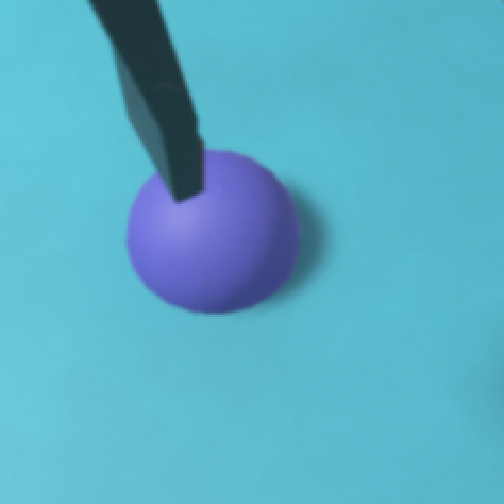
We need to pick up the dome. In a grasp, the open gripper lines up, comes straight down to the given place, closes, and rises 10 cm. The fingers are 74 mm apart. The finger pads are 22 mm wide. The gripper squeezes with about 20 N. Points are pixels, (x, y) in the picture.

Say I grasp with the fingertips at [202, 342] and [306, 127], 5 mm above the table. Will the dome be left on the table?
No.
